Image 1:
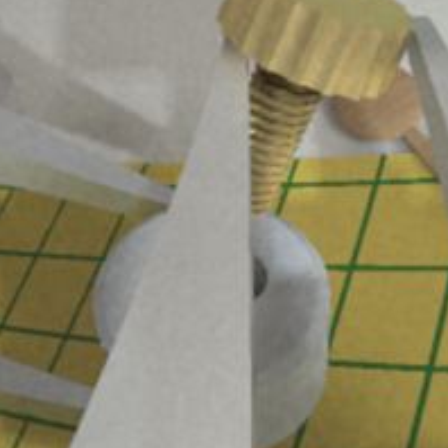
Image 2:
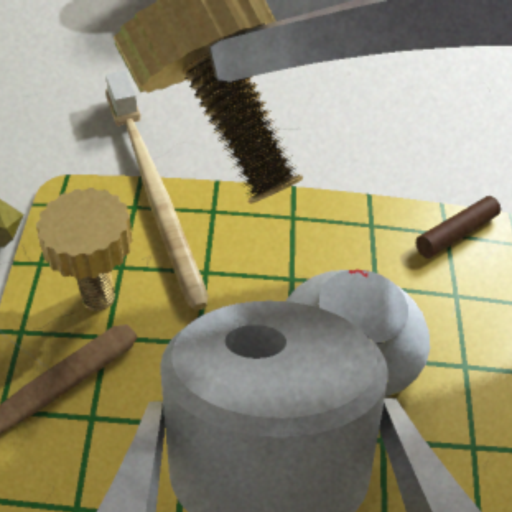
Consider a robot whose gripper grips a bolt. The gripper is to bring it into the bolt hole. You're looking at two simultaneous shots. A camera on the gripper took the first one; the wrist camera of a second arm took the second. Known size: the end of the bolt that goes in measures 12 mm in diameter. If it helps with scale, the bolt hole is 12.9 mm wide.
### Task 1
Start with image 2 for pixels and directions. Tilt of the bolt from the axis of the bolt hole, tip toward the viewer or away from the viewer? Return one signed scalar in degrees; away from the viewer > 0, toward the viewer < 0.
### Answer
-18
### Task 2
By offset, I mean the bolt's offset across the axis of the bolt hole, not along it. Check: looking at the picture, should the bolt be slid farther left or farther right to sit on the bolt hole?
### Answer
Farther left
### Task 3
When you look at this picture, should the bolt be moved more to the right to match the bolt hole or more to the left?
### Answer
left
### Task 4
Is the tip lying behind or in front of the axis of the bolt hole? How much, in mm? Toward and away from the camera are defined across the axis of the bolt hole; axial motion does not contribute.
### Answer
3.0 mm behind
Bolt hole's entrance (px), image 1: [235, 277]
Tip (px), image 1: [235, 196]
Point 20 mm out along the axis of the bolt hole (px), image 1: [229, 218]
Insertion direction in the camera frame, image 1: [0.04, 0.73, 0.68]
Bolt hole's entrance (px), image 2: [255, 341]
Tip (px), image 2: [276, 191]
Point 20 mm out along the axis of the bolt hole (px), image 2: [257, 254]
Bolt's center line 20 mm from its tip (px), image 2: [229, 97]
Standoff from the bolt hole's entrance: 32.1 mm
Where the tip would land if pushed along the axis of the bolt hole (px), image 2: [272, 333]
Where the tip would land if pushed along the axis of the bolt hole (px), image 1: [244, 295]
